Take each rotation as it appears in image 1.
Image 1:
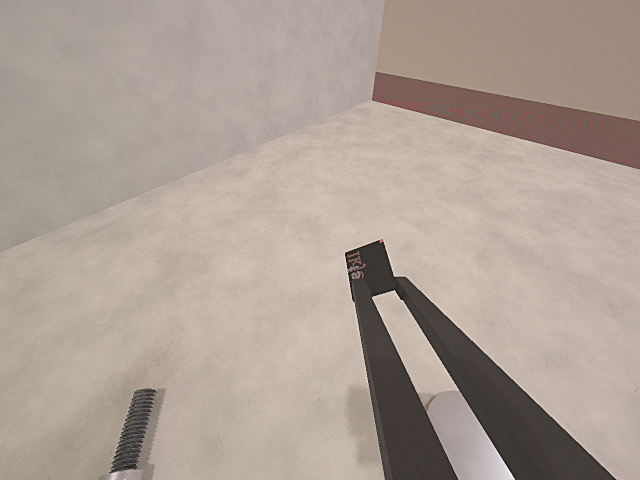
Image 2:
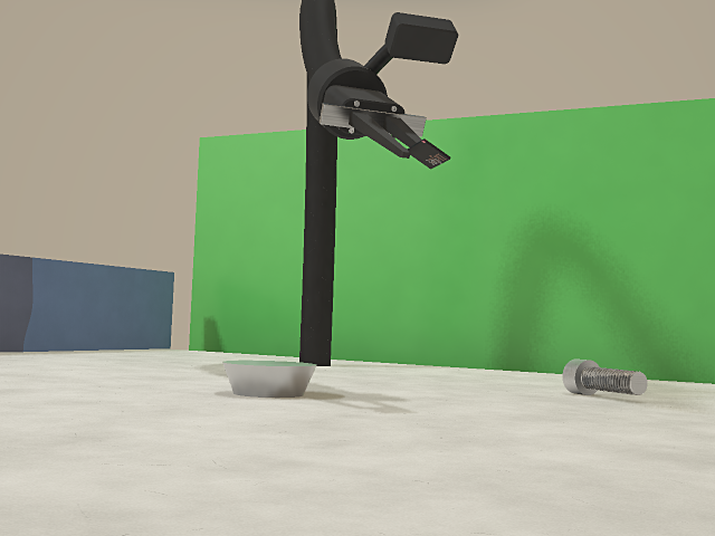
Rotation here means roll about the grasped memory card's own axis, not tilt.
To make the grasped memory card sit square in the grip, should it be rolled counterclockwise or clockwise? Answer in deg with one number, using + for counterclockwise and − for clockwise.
-29
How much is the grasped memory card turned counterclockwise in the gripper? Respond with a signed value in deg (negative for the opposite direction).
29
